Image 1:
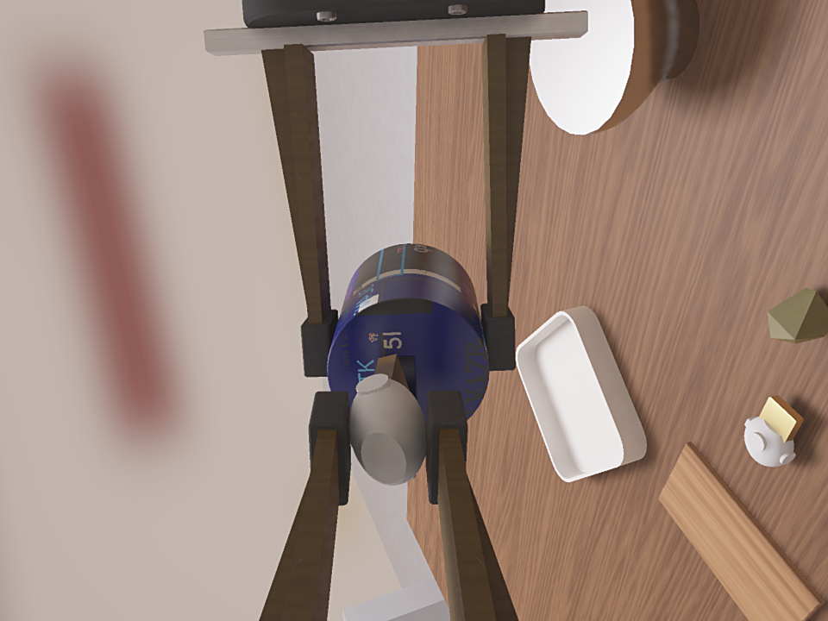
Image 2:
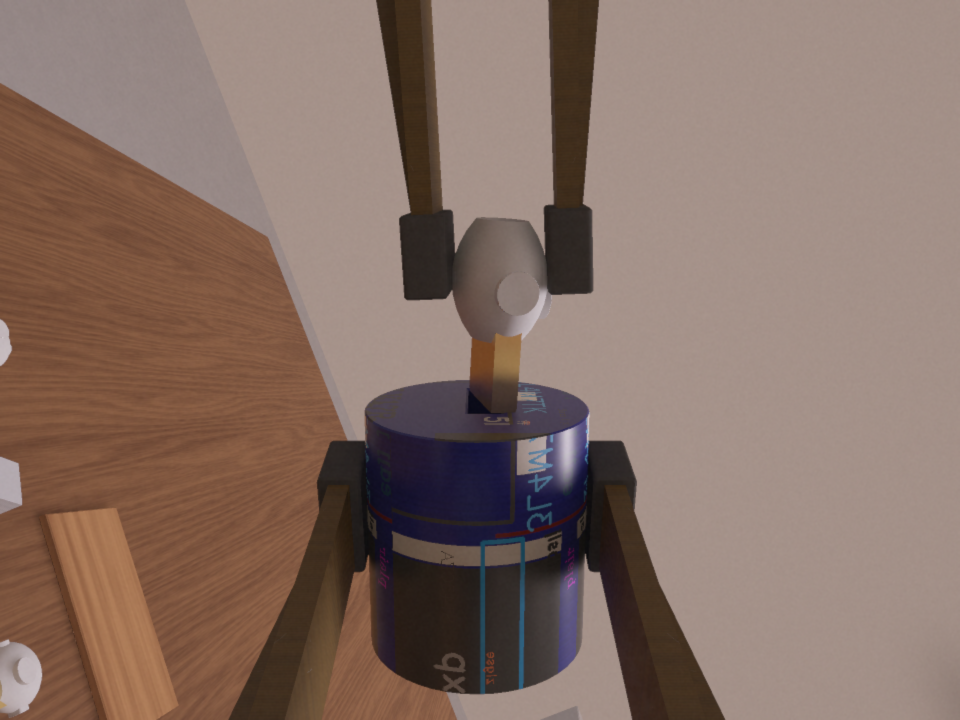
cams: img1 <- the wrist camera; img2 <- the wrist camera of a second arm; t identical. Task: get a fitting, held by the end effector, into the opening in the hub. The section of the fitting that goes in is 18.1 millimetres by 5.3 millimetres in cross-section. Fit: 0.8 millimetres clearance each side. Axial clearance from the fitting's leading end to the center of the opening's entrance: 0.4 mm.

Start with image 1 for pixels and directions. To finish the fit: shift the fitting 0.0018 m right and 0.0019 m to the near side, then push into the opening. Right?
No. That move goes the wrong way. Tilt the fitting's back end 3° right, pivoting on its tip. Turn it 14° clockwise, as seen from its back end. Move the fitting 0.0018 m right and 0.0019 m to the far side. Then push it straight in.

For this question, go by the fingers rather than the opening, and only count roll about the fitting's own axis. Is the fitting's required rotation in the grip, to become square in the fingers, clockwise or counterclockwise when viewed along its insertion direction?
Clockwise

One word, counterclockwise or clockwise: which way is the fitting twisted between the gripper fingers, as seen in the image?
counterclockwise
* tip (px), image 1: (397, 382)
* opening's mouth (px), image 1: (403, 388)
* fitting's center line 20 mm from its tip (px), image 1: (390, 419)
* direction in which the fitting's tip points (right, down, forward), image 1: [0.07, -0.38, 0.92]
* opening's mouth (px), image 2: (484, 400)
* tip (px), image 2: (491, 401)
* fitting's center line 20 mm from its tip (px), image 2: (497, 306)
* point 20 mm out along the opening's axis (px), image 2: (484, 306)
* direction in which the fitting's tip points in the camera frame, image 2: [-0.05, 0.98, 0.21]
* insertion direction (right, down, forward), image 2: [0.00, 0.98, 0.22]
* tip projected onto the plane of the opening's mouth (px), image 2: (491, 402)
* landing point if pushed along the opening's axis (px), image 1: (397, 381)
